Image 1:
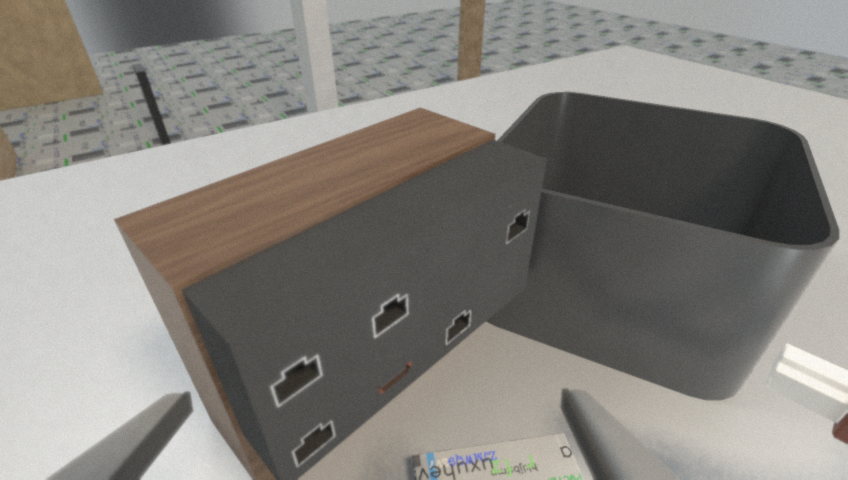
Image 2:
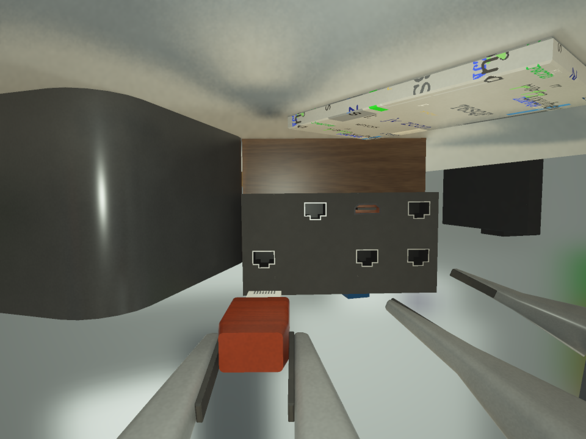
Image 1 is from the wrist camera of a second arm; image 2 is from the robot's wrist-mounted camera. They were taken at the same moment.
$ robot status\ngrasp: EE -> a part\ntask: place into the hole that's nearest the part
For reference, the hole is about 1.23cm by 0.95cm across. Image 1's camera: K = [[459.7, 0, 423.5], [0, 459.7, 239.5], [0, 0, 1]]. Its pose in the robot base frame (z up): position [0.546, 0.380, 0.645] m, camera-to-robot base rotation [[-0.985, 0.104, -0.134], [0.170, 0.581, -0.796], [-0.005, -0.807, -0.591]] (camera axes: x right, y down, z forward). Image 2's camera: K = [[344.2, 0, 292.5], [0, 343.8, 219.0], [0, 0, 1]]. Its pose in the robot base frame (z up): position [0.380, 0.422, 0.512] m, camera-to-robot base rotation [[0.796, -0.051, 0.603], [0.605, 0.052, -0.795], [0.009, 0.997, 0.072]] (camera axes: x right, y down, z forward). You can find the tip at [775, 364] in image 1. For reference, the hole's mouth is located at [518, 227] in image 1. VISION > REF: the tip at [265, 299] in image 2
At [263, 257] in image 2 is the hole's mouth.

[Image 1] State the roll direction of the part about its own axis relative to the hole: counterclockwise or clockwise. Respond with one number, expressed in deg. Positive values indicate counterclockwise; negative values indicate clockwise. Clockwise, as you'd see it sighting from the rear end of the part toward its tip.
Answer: 0

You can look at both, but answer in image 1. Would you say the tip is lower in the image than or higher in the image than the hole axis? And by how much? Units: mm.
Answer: 3.3 mm lower

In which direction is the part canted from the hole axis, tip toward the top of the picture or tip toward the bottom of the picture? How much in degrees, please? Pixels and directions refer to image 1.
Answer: 1° down

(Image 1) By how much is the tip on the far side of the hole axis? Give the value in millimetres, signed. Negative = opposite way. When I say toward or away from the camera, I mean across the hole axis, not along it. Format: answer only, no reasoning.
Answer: -4.1

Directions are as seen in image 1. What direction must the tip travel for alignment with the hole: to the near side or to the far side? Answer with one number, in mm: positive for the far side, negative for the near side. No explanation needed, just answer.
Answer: 4.1

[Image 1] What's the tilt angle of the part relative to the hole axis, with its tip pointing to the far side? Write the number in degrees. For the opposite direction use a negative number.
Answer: -1
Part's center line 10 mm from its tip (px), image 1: [822, 387]
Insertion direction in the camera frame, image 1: [-0.71, -0.41, 0.57]
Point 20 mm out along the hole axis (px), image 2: [261, 264]
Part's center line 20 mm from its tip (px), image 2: [259, 320]
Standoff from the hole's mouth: 83.1 mm
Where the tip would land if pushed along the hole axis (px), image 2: [272, 257]
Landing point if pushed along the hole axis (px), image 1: [509, 233]
